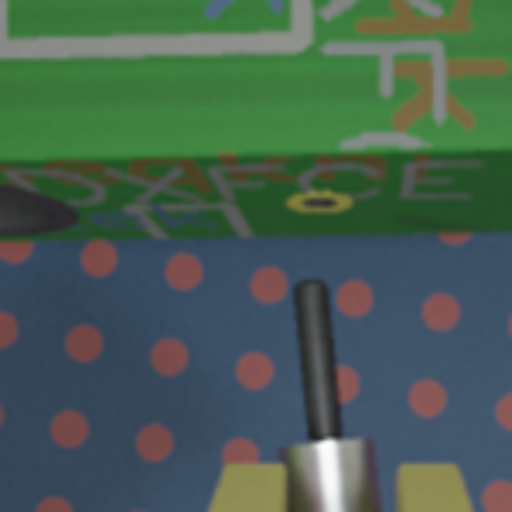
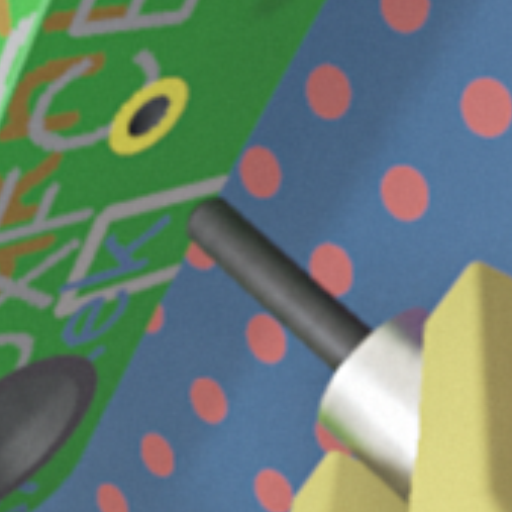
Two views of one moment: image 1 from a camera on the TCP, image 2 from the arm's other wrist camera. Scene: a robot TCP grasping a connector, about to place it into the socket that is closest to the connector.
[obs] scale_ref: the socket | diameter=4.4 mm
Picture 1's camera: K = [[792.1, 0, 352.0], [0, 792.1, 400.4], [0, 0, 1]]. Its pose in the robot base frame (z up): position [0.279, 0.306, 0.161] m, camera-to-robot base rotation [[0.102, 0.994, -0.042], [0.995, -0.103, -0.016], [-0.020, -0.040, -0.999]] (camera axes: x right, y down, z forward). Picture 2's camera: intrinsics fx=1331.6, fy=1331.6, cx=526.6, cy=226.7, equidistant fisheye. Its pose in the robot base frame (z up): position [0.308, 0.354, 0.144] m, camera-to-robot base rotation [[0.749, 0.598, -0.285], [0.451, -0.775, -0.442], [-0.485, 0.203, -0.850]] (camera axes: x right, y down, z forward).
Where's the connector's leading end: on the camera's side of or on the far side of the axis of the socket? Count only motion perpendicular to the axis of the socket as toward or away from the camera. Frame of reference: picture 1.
camera's side
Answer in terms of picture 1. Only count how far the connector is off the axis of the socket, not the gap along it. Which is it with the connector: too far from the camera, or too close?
Too close to the camera, 2 mm.
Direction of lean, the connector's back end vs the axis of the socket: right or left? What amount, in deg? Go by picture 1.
5° right
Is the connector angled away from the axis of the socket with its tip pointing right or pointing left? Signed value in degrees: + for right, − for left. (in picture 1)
-5
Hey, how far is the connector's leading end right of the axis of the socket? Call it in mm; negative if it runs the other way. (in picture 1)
-1
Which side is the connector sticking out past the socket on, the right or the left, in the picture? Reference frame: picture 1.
left
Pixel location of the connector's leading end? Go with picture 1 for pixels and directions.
x=309, y=282
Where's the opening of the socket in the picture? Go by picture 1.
x=319, y=202
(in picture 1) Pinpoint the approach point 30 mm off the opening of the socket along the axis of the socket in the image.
x=322, y=464
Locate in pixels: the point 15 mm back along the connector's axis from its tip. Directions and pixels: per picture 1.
x=323, y=415
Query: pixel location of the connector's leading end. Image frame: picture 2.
x=201, y=213
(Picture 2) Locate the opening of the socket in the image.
x=148, y=116
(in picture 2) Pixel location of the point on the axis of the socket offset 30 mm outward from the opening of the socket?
x=412, y=389
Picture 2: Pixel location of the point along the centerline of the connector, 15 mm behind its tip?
x=343, y=341
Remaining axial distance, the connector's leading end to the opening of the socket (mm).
10 mm
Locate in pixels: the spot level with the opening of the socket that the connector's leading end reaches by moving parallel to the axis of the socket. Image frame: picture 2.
x=124, y=130
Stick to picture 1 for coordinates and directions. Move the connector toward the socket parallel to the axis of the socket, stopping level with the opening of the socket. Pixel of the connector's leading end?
x=309, y=197
